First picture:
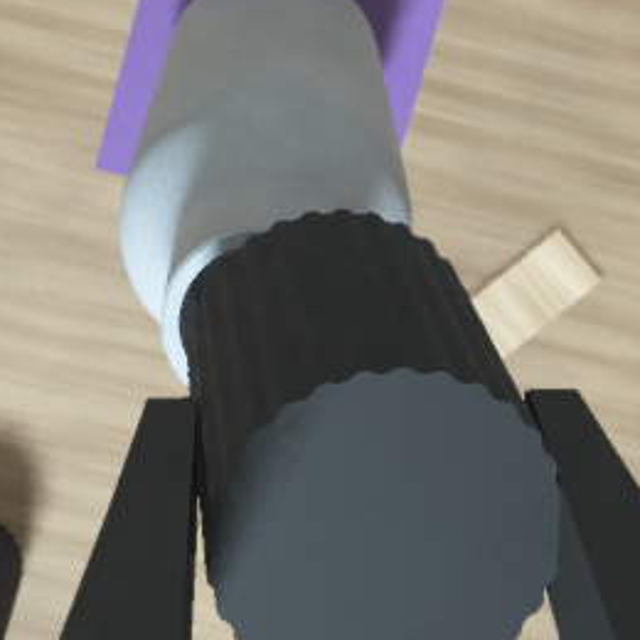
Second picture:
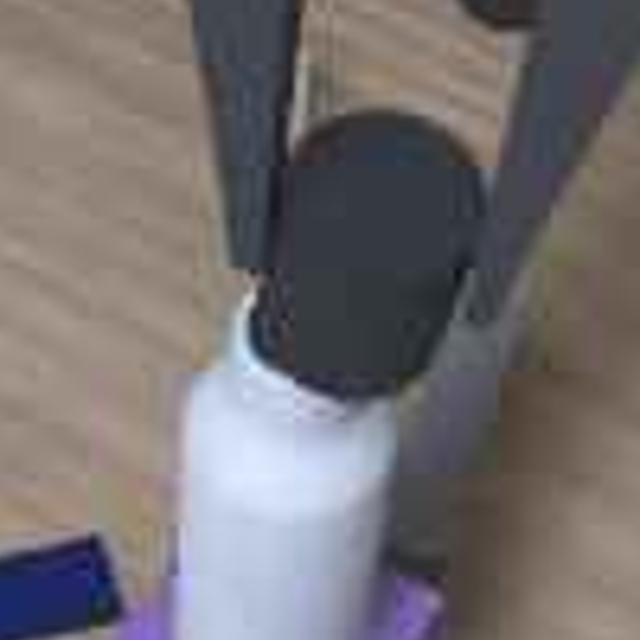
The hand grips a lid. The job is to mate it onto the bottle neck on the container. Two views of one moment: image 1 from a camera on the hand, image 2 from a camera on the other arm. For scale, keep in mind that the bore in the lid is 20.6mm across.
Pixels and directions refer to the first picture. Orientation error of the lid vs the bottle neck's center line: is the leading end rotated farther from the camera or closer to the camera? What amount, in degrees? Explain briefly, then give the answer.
If it were straight, the lid would be seen about 25° from end-on
It's seen about 27° from end-on
Its back end leans 27 - 25 = 2° farther from the camera, so its leading end points closer to the camera
So: closer, 2°
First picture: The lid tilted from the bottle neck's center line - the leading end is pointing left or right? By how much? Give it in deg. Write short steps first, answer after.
Leading end at (331, 346)
20 mm back along its center line: (366, 464)
If it were straight, that would be at (338, 461)
The difference has a component of 28.2 px right
At about 12.92 px/mm, that's 28.2 / 12.92 = 2.2 mm
Its back end leans asin(2.2 / 20) = 6° that way, so its leading end points left
So: left, 6°
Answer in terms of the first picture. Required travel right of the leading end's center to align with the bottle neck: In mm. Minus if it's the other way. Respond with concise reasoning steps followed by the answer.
Leading end at (331, 346), bottle neck at (262, 323)
Gap along the axis ≈ 4.7 mm
Pushed straight on, it lands at (330, 324)
Its miss has a component of 68.2 px right
Scale that way ≈ 10.76 px/mm
Offset = 68.2 / 10.76 = 6.3 mm
So: -6.3
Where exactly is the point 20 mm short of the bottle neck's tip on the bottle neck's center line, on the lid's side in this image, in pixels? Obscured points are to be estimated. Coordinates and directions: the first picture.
(257, 430)
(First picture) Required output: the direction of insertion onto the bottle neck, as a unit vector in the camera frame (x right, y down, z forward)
[-0.04, -0.16, 0.99]
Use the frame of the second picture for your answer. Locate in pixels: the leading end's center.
(347, 321)
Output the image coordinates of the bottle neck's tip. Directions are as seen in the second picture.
(300, 329)
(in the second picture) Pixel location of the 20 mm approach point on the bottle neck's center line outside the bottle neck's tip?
(309, 241)
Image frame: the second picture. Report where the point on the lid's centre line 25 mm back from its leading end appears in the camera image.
(382, 214)
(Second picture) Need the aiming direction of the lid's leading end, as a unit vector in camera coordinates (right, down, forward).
[-0.12, 0.45, 0.89]
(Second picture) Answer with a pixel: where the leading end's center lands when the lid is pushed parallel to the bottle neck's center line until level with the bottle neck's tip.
(345, 340)
